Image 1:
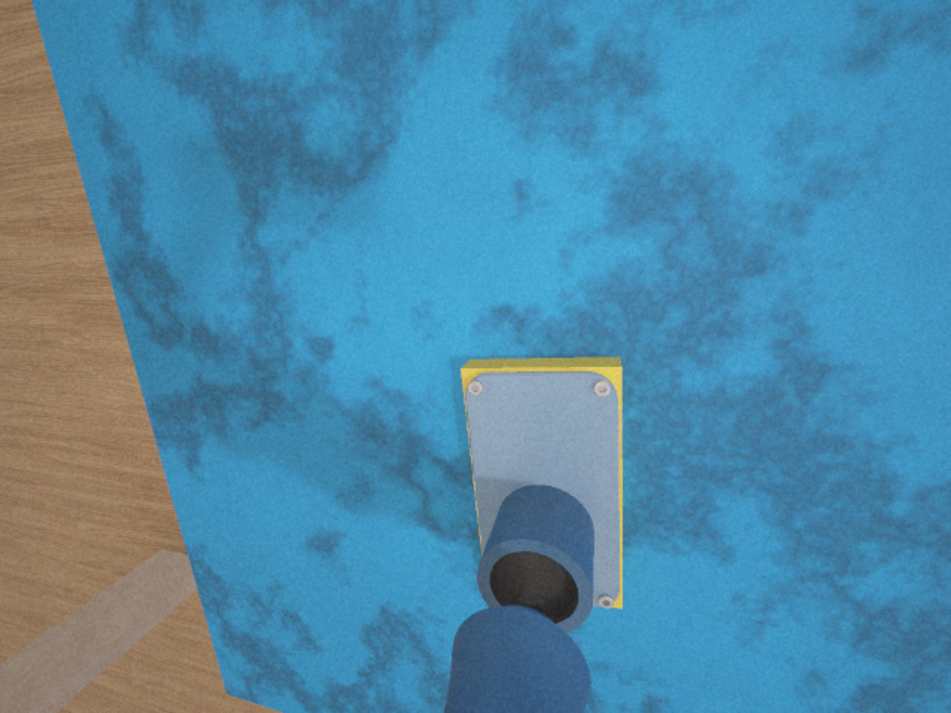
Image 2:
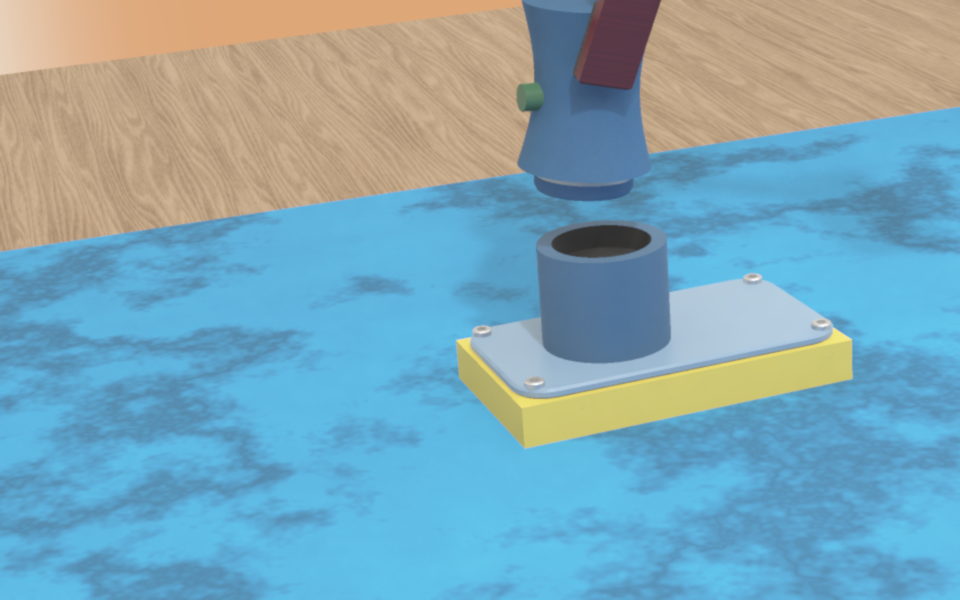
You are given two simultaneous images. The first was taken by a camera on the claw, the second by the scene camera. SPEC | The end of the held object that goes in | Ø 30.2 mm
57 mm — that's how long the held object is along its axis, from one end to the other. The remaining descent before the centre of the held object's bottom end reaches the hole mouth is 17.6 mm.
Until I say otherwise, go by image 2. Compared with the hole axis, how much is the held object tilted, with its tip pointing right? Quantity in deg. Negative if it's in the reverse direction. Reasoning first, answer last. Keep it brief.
Tip at (583, 187)
50 mm back along its center line: (589, 24)
If it were straight, that would be at (573, 25)
The difference has a component of 15.3 px right
At about 3.4 px/mm, that's 15.3 / 3.4 = 4.5 mm
Its rear end leans asin(4.5 / 50) = 5° that way, so its tip points left
Answer: -5
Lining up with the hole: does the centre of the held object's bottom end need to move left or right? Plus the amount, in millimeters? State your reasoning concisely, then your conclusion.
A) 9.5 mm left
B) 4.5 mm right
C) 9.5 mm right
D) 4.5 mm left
Tip at (583, 187), hole at (601, 241)
Gap along the axis ≈ 17.6 mm
Pushed straight in, it lands at (586, 242)
Its miss has a component of 14.6 px left
Scale that way ≈ 3.27 px/mm
Offset = 14.6 / 3.27 = 4.5 mm
Answer: B
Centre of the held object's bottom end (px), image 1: (522, 646)
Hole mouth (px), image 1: (532, 588)
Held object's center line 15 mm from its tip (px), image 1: (513, 694)
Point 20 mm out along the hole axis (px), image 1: (522, 642)
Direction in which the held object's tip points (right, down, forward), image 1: [0.26, -0.18, 0.95]
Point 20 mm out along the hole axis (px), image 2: (597, 178)
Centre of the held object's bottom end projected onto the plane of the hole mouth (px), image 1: (531, 599)
